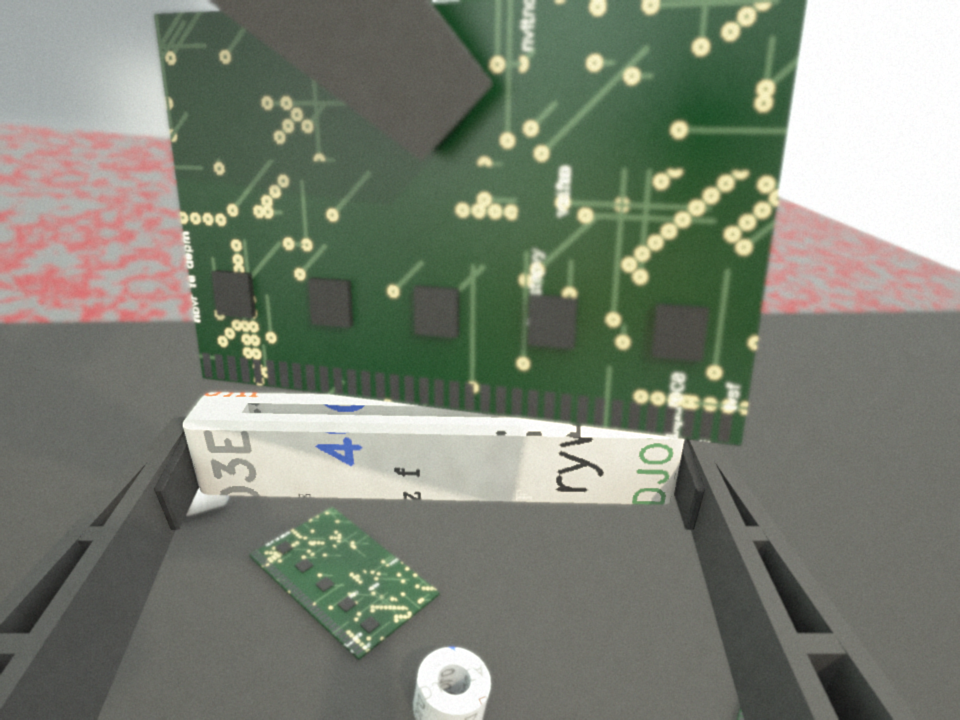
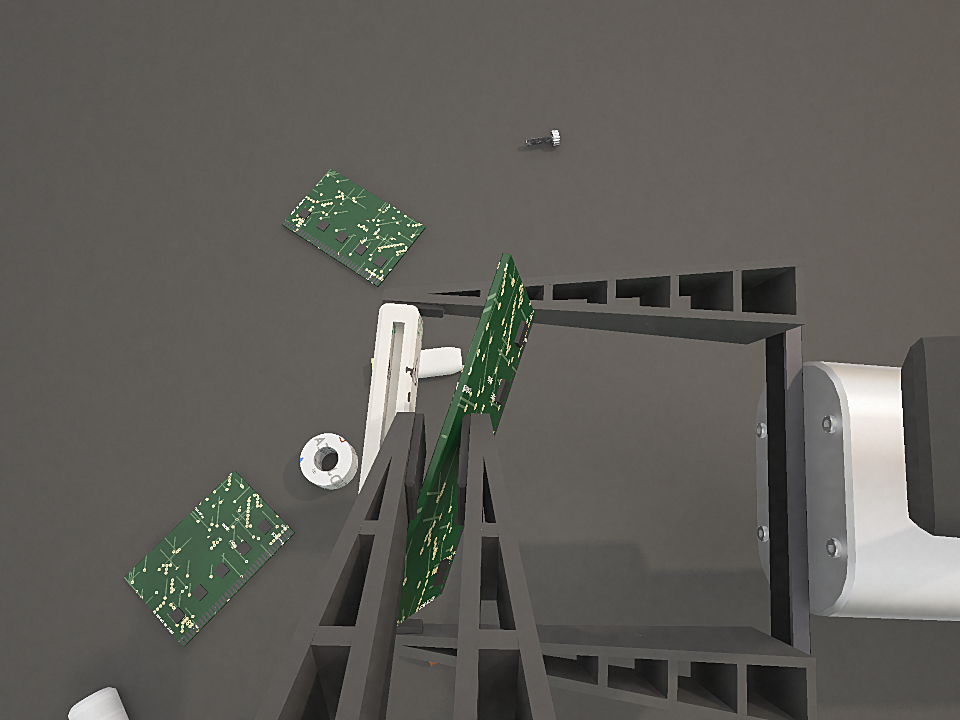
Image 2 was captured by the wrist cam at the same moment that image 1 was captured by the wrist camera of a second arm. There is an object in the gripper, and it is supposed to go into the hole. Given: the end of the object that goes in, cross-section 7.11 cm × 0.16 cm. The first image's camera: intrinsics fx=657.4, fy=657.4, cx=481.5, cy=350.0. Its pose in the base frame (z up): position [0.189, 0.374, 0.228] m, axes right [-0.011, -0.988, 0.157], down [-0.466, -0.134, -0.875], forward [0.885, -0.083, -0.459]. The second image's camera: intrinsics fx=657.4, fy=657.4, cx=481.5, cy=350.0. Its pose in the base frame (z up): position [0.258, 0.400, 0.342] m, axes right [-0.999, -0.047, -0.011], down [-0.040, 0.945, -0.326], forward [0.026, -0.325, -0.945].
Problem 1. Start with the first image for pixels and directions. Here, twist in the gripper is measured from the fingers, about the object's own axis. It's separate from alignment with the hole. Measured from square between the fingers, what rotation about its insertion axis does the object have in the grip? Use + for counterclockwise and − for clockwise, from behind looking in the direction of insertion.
-18°
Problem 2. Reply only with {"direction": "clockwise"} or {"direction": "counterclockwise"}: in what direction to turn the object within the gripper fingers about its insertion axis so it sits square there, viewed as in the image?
{"direction": "counterclockwise"}
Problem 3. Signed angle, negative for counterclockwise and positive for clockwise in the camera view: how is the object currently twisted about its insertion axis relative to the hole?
14°
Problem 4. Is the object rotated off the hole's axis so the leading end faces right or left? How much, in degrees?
1 deg left
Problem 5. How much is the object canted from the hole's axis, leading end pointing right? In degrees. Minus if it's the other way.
-1
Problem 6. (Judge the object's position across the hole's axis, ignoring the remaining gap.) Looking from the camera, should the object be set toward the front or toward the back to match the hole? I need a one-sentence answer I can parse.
It should be set toward the back.
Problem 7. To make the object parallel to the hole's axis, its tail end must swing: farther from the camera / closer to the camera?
closer
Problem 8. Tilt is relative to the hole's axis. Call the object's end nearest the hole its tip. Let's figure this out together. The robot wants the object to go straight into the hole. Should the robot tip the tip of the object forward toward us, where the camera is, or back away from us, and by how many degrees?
Back away from us, 10 degrees.
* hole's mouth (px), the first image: [446, 411]
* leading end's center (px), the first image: [444, 407]
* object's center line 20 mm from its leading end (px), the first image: [443, 250]
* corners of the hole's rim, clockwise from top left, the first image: [247, 402], [649, 410], [653, 420], [241, 413]
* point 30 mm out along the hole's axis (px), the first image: [441, 252]
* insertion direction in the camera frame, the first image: [0.00, 0.88, 0.48]
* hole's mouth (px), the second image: [385, 451]
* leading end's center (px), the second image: [487, 449]
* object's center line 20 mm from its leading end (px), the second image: [471, 445]
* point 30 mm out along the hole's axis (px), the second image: [365, 448]
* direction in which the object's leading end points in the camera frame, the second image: [0.18, 0.19, 0.97]
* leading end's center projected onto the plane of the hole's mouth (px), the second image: [487, 451]
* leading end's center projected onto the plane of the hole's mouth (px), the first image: [447, 521]
